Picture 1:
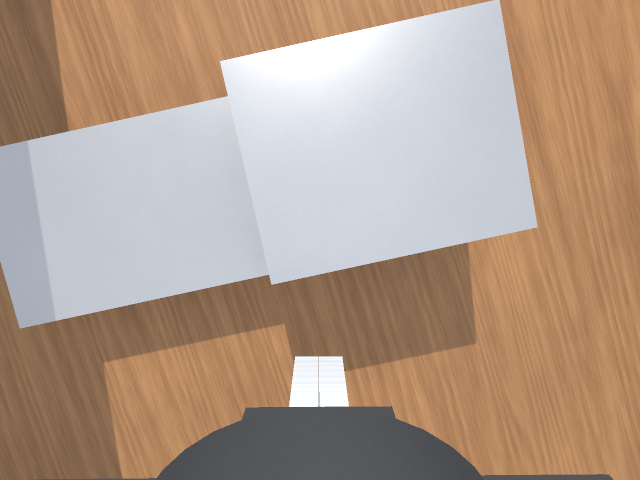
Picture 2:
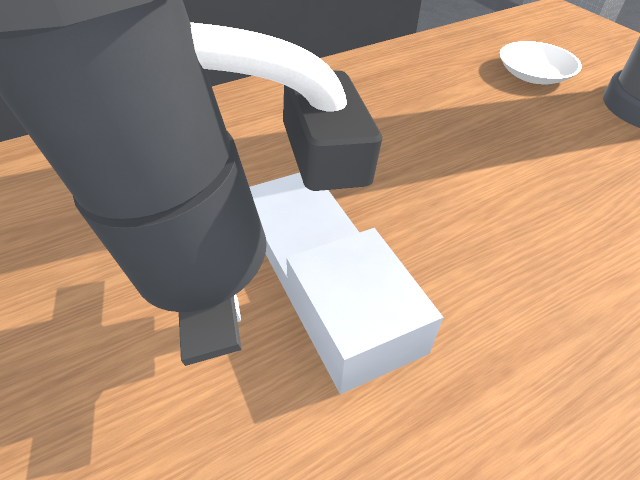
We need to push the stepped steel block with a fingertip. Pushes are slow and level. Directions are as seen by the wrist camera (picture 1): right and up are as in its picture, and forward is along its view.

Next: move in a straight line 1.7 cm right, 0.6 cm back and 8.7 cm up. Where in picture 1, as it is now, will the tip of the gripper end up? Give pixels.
(370, 109)

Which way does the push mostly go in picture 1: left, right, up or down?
up

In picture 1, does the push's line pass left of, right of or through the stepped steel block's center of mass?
Right of it

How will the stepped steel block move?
It slides, and turns counterclockwise by about 25° (seen from above).
